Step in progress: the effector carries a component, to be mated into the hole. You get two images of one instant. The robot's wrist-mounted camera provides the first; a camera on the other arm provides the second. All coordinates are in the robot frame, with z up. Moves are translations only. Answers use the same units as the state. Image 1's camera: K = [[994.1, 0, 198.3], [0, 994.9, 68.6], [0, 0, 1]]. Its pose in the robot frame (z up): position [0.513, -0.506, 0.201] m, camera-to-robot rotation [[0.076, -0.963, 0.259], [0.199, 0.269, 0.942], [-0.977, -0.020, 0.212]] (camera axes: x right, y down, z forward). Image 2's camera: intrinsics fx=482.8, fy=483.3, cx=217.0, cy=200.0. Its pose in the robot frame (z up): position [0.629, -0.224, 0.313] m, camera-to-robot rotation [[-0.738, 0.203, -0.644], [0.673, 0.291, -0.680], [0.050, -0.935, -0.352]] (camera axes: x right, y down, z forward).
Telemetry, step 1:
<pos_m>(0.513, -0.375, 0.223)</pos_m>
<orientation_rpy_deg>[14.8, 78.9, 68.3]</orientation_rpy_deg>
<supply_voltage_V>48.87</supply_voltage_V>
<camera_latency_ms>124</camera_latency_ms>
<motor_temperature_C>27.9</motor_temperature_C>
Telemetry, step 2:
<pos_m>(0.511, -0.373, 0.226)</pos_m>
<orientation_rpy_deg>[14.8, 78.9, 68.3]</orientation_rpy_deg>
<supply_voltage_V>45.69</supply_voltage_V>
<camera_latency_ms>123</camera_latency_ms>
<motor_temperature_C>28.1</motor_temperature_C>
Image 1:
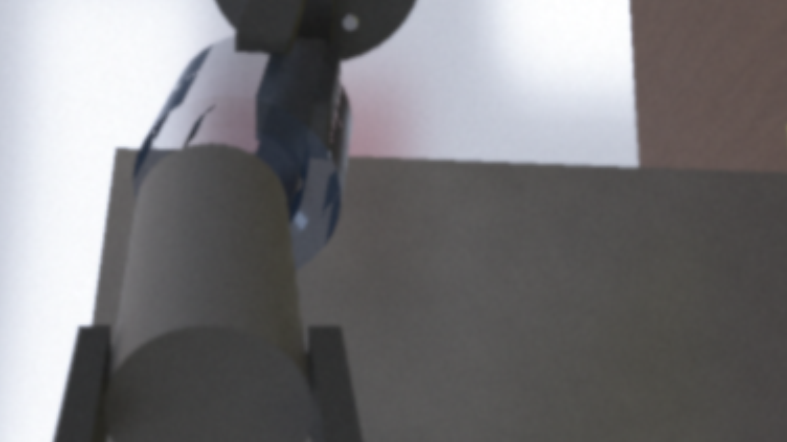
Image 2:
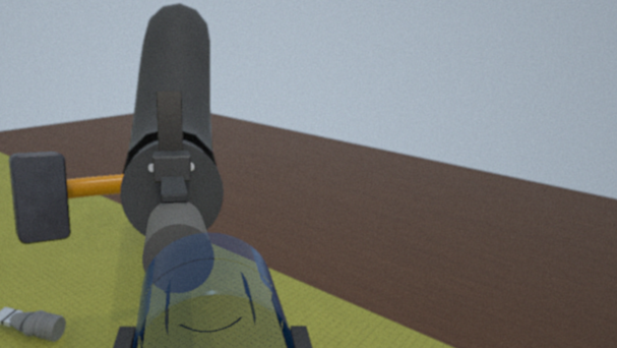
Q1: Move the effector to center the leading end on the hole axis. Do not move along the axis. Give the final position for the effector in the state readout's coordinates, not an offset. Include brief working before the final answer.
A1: Now at (0.511, -0.373, 0.226)
Move by (-0.007, 0.006, 0.000)
x: 0.511 - 0.007 = 0.504
y: -0.373 + 0.006 = -0.367
z: 0.226 + 0.000 = 0.226
Answer: (0.504, -0.367, 0.226)
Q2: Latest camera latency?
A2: 123 ms
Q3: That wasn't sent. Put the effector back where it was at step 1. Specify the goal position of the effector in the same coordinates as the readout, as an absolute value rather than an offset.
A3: (0.513, -0.375, 0.223)
